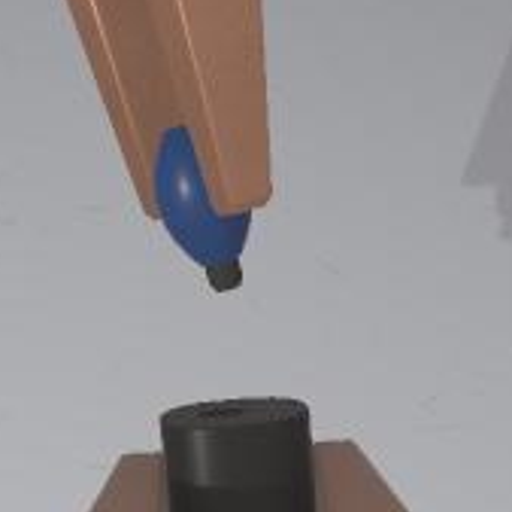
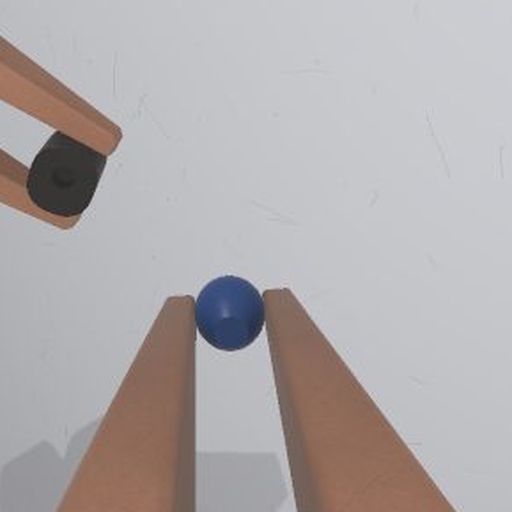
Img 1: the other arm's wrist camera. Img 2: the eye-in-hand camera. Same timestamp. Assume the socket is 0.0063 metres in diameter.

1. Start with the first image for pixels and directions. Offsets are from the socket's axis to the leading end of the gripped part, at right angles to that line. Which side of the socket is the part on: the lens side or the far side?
the far side
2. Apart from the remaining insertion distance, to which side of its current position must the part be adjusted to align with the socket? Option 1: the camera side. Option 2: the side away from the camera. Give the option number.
1
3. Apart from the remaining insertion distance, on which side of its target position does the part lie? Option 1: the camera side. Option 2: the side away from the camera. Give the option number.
2
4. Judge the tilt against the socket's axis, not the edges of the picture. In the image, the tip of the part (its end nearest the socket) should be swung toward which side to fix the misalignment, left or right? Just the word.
left
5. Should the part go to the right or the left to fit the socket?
It should go to the left.
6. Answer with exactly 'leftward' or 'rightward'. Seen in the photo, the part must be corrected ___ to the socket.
leftward
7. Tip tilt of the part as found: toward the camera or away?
As found, the tip is tilted 7° away from the camera.
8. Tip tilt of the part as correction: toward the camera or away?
As correction, the tip should be tilted 7° toward the camera.
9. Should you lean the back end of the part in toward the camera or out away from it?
away
